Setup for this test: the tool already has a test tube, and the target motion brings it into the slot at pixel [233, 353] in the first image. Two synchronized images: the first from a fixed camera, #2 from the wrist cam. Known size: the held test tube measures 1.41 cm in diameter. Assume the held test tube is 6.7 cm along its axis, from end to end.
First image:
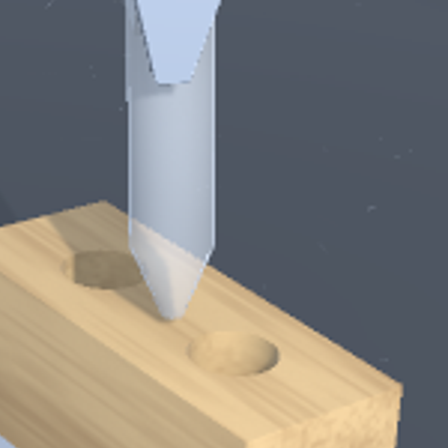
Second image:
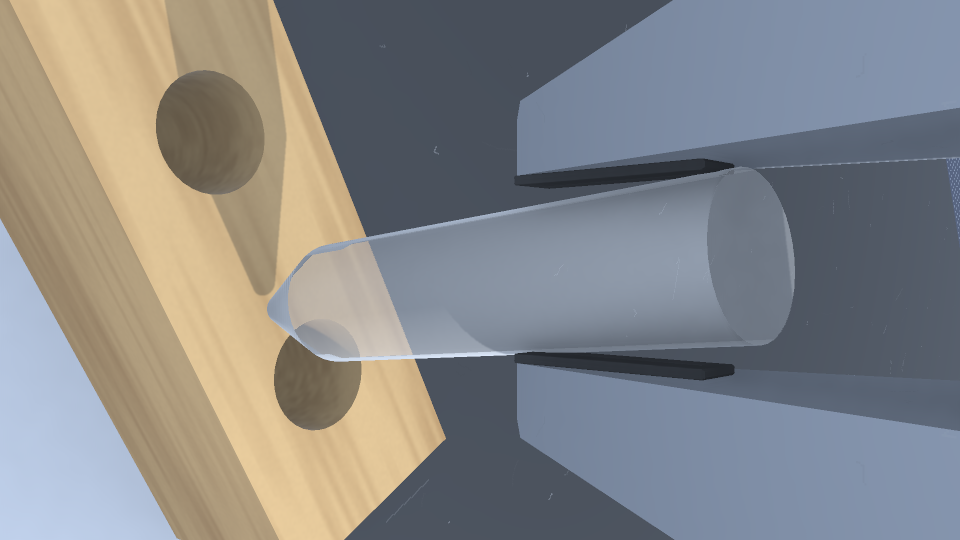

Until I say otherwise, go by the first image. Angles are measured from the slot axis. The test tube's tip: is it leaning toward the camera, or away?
toward
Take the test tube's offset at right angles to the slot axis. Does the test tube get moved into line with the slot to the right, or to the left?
right
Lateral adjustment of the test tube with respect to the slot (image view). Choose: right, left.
Right
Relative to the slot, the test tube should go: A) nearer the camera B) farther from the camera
A
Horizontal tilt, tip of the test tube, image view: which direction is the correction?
Left
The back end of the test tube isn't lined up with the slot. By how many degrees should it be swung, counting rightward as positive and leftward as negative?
+4.6°
